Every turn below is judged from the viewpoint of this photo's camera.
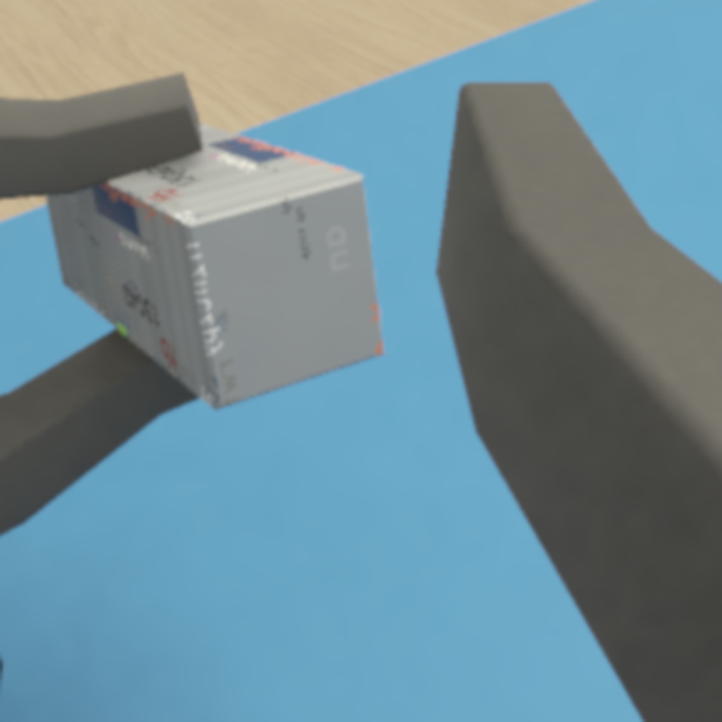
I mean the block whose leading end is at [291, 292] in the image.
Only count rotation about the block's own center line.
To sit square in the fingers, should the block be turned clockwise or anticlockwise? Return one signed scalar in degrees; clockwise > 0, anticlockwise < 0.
-11
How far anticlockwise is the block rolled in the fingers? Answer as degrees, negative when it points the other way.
-11
